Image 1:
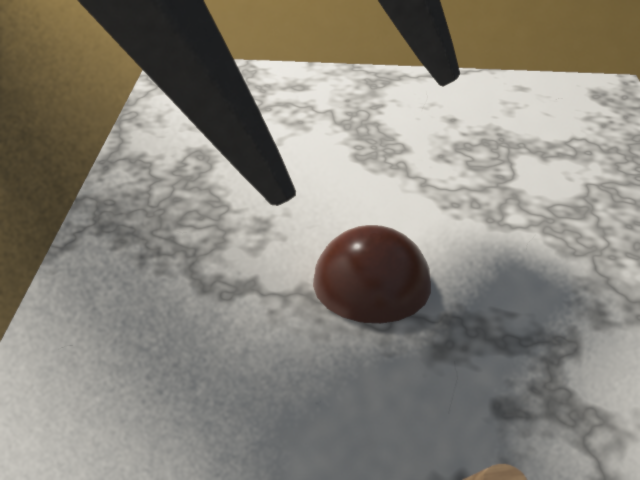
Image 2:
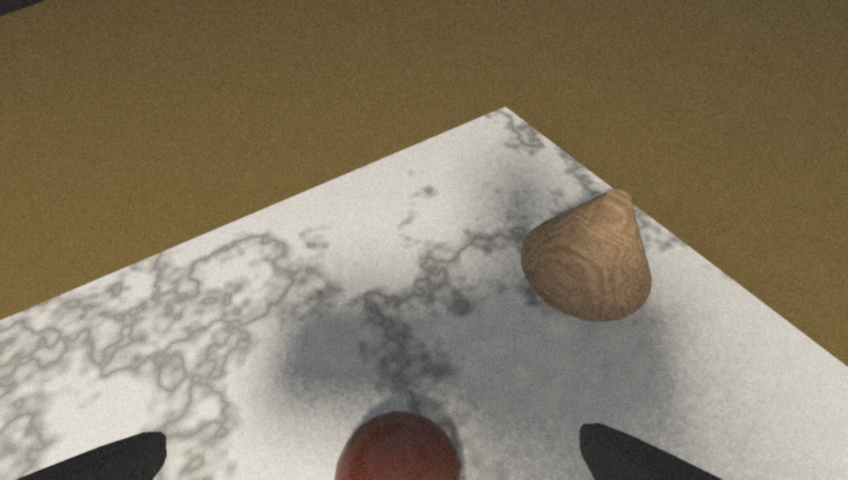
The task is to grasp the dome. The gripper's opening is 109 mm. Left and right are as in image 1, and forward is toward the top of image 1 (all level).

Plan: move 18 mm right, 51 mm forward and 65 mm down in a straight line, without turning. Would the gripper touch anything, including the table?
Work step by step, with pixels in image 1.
Path of the gripper's tip: [378, 134] to [402, 203]
Height above the table: 69 mm to 3 mm
After 68 mm, a finger hits the dome at [330, 248].
Answer: Yes.
